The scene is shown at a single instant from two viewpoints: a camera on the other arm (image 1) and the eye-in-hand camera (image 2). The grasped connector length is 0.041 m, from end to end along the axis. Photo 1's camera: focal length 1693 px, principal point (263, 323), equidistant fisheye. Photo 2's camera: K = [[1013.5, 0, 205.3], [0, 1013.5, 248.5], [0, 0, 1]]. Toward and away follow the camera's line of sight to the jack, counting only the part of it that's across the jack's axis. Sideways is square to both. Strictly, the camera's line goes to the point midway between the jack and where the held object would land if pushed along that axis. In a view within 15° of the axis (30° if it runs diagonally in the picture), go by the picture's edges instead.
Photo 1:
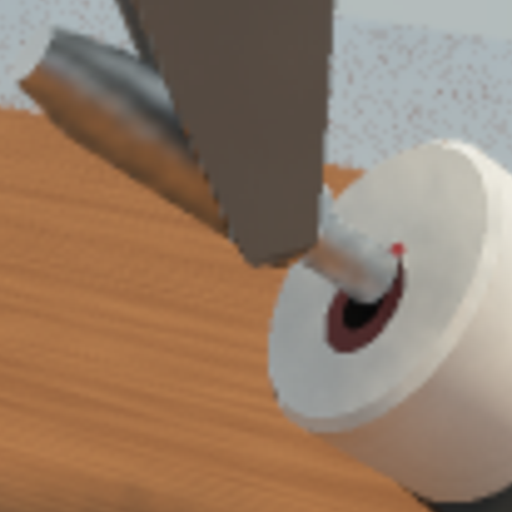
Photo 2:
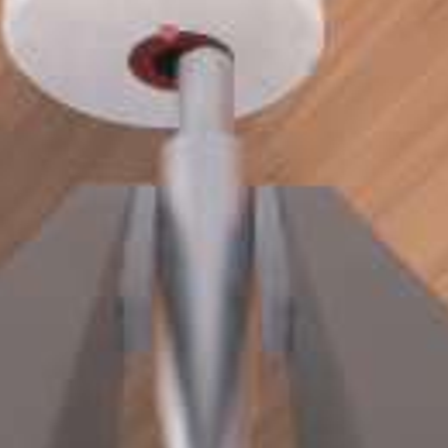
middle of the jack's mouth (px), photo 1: (364, 303)
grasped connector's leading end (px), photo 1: (382, 281)
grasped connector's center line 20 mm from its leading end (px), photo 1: (224, 177)
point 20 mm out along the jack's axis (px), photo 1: (208, 202)
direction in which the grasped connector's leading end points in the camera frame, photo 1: [0.74, 0.45, 0.50]
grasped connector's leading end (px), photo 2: (205, 58)
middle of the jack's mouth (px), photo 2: (181, 63)
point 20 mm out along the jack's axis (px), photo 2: (179, 241)
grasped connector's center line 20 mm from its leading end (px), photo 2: (205, 242)
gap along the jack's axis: 1.6 mm
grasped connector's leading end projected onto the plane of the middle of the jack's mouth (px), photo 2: (205, 44)
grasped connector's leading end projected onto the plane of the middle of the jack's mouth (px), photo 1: (394, 289)
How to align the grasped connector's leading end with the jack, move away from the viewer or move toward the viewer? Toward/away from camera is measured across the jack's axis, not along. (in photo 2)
away
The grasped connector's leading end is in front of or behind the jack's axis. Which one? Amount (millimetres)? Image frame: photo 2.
3.3 mm in front
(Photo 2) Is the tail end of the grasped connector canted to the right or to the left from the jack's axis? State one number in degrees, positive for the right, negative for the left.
0
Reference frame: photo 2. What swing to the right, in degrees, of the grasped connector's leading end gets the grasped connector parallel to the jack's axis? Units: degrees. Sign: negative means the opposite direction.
0
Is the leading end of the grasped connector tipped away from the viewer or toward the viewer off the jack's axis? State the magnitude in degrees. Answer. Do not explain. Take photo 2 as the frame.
0°
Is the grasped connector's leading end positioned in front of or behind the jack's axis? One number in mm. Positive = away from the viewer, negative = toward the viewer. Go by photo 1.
-3.1
